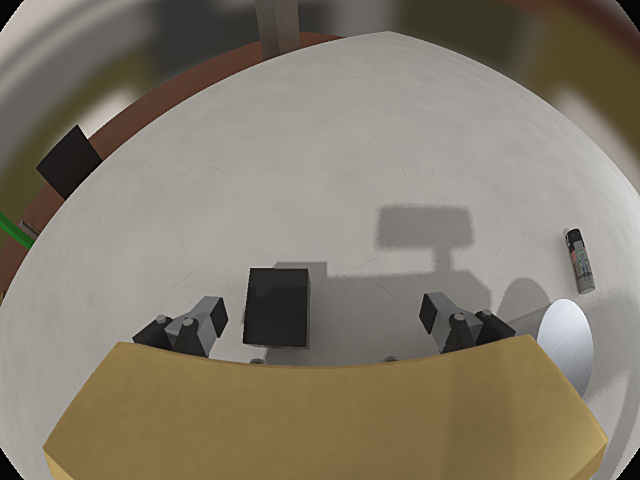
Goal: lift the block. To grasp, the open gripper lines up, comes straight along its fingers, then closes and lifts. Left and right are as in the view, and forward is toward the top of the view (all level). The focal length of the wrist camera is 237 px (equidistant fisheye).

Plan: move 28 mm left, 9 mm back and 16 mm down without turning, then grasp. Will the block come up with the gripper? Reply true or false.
true
